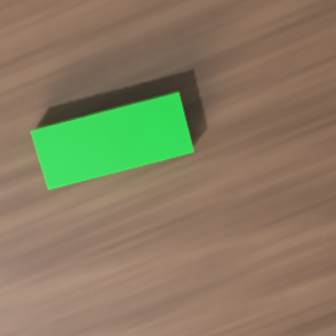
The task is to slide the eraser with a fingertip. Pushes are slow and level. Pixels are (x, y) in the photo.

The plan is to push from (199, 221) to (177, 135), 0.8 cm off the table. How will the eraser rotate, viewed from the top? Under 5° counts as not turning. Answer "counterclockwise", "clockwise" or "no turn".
counterclockwise
